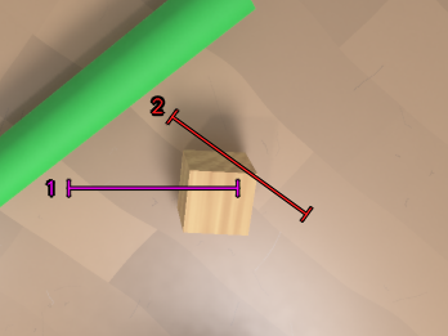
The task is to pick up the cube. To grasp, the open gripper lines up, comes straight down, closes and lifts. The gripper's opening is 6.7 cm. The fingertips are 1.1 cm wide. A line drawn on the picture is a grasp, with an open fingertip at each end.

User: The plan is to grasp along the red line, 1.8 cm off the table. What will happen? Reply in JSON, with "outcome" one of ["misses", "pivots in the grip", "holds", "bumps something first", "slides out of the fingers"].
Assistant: {"outcome": "slides out of the fingers"}
